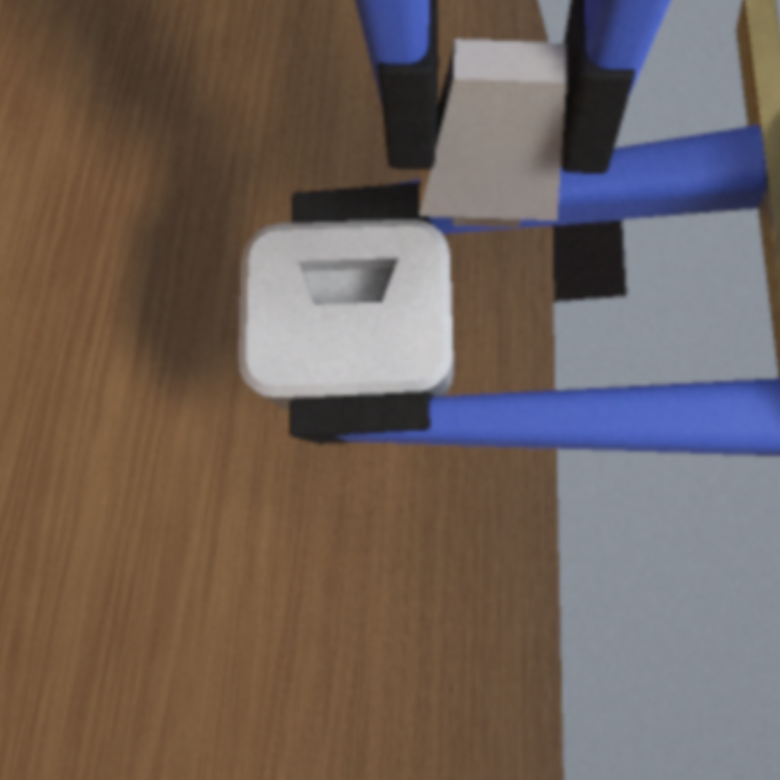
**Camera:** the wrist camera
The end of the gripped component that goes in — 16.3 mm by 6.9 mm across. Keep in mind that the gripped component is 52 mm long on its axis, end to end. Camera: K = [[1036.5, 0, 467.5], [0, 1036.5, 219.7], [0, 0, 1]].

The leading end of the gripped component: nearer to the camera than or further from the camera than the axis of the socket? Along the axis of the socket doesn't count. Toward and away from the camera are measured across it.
further
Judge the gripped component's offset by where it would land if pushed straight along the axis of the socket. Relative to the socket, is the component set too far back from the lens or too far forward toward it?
Too far back from the lens, 7.5 mm.
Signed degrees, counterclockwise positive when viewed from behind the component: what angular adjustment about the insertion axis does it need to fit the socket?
+3
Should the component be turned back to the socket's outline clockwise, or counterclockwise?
counterclockwise
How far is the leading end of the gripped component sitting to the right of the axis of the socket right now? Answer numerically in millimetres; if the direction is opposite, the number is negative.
25.1
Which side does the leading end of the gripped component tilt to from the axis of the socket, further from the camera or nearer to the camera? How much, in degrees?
2° nearer
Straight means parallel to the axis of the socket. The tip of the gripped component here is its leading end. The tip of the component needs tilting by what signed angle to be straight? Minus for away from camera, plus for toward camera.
-2°
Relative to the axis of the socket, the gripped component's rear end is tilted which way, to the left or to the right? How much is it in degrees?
2° right
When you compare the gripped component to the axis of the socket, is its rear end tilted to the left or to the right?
right
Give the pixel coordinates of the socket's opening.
(348, 281)
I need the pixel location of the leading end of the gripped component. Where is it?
(486, 208)
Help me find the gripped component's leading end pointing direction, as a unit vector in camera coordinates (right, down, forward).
[-0.04, 0.33, 0.94]
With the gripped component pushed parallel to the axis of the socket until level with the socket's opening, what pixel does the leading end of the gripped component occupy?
(485, 220)
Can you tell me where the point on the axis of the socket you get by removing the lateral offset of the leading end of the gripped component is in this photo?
(344, 271)
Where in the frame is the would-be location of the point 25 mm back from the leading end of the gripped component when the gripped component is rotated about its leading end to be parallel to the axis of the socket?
(490, 157)
